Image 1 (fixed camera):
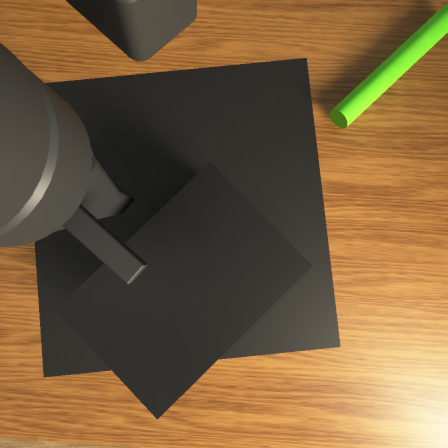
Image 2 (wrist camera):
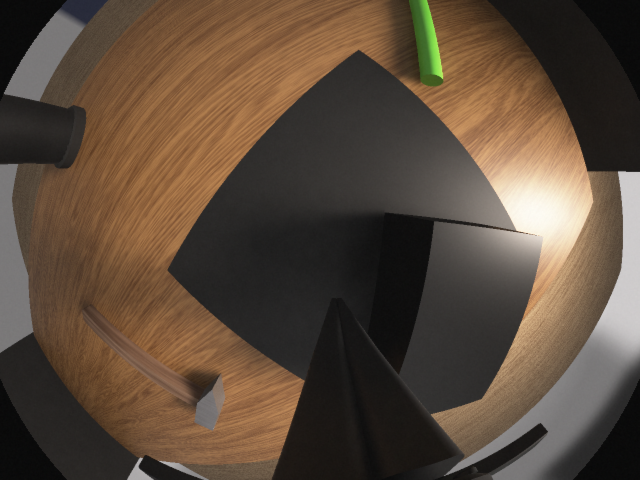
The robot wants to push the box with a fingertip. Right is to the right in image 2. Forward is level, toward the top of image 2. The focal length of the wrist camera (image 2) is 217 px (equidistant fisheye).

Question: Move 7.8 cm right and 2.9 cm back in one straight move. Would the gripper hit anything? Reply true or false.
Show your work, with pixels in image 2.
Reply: Path of the gripper's tip: (336, 307) to (432, 332)
Height above the table: 2.5 cm to 2.5 cm
After 2.2 cm, a finger hits the box at (401, 368).
Answer: true
